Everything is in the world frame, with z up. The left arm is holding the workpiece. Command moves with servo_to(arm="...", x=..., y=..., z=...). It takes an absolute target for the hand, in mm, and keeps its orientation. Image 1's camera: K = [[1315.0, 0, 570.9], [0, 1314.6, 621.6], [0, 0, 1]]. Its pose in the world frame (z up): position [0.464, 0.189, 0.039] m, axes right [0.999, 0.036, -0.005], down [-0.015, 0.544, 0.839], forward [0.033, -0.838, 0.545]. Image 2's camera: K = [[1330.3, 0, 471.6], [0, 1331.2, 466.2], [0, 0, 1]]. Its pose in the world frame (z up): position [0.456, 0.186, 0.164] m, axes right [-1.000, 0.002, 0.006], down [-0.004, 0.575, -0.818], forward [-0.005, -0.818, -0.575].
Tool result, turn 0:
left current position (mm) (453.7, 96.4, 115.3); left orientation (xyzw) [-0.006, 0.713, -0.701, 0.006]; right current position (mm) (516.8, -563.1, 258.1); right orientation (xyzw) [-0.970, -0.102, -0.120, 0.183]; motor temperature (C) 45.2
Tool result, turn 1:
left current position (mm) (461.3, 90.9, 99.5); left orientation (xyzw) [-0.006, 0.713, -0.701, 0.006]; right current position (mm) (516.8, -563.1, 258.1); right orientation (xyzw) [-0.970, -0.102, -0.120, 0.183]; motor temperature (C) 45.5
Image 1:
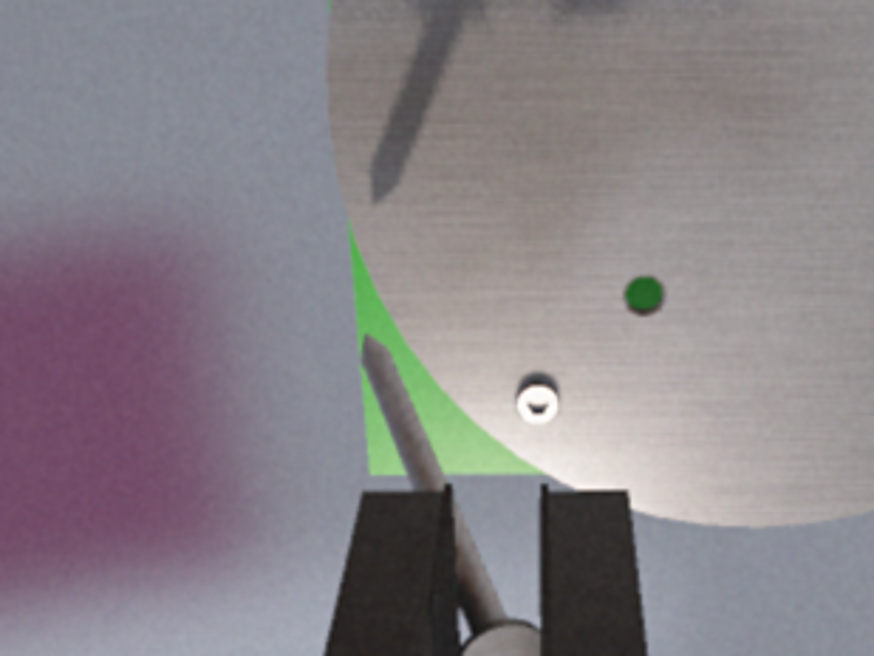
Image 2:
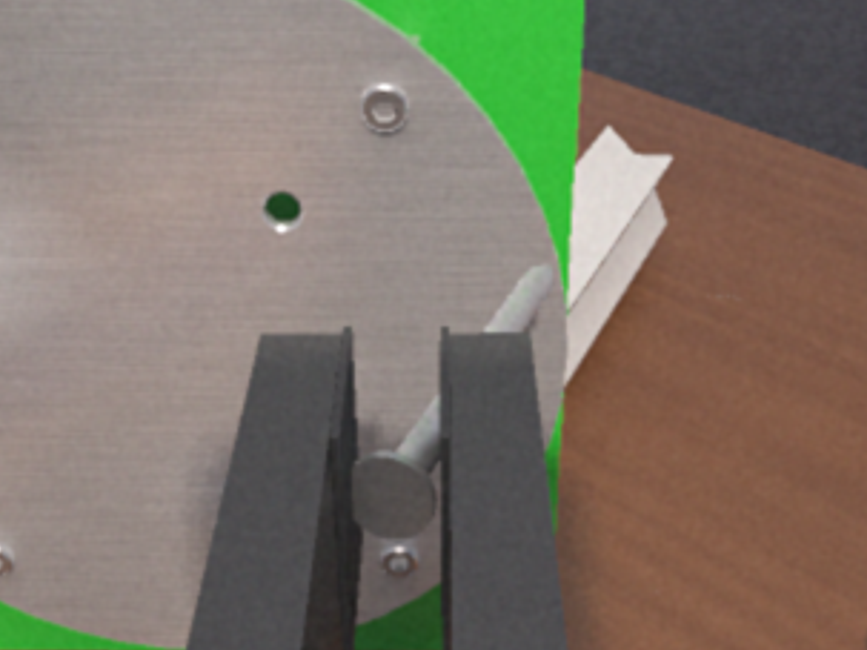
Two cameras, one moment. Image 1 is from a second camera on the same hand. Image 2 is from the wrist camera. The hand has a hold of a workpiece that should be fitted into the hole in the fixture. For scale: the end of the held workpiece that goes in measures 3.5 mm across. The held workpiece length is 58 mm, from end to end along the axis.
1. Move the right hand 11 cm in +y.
servo_to(arm="right", x=516.8, y=-453.1, z=258.1)
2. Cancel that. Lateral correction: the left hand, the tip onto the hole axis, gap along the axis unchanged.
servo_to(arm="left", x=494.1, y=90.9, z=99.9)
